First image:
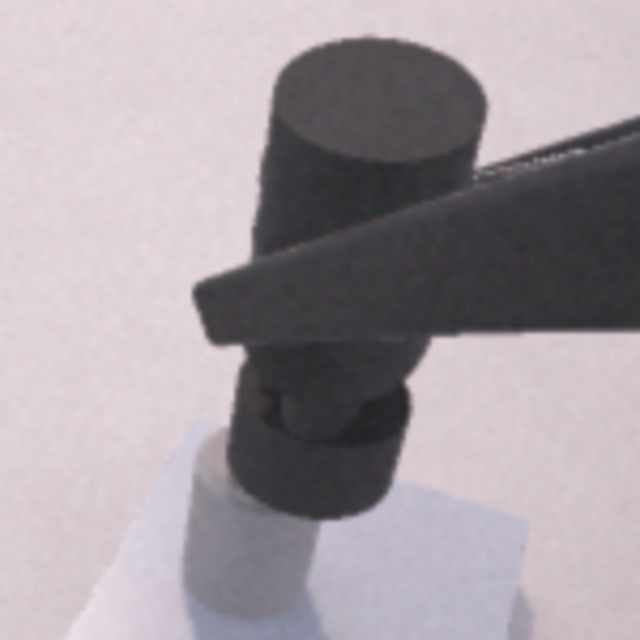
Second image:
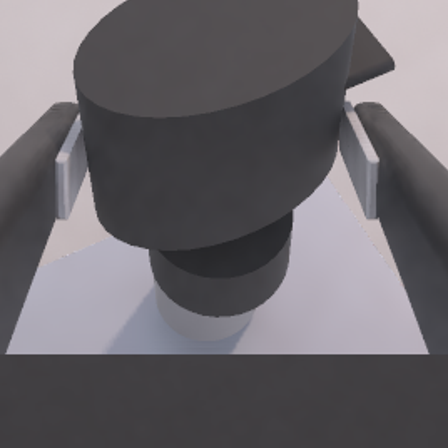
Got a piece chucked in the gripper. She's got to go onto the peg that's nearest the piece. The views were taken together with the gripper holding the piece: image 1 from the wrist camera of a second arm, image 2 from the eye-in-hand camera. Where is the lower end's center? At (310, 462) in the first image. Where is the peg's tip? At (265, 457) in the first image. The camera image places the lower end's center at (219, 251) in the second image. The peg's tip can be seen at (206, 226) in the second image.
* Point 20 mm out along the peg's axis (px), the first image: (281, 367)
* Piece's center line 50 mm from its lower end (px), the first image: (361, 210)
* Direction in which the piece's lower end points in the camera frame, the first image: [-0.06, 0.72, 0.69]
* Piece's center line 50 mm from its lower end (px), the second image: (219, 106)
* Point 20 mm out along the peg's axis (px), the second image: (205, 174)
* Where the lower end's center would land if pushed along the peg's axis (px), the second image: (219, 257)
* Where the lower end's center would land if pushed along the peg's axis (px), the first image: (307, 473)
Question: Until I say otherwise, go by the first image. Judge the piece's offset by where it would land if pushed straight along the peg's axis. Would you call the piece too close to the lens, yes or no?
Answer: Yes
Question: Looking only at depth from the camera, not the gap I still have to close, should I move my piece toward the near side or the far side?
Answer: Toward the far side.
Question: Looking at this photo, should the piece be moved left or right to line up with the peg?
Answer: It should be moved left.
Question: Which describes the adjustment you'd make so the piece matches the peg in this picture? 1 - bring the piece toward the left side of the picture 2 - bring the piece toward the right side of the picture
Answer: 1
